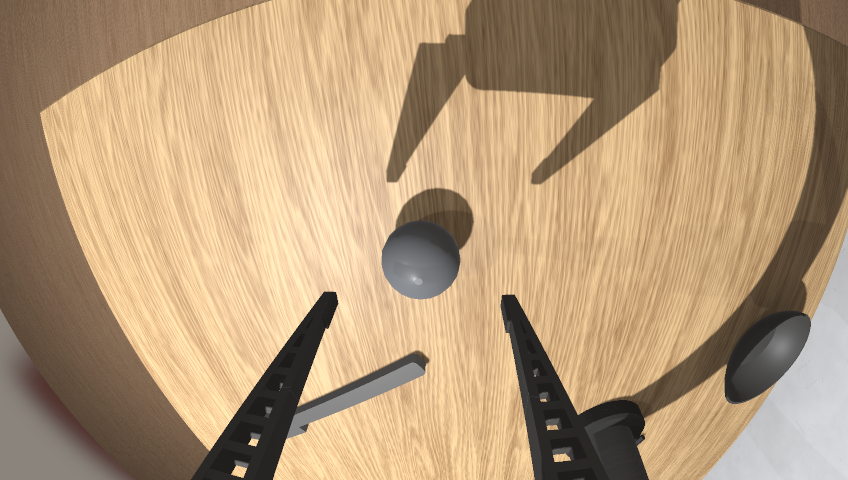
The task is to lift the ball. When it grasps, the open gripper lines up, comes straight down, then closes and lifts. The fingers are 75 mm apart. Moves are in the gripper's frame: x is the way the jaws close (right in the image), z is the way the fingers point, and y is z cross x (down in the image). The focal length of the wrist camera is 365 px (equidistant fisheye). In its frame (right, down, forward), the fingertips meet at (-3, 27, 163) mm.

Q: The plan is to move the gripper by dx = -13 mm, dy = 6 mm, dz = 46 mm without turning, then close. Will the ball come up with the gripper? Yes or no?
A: Yes
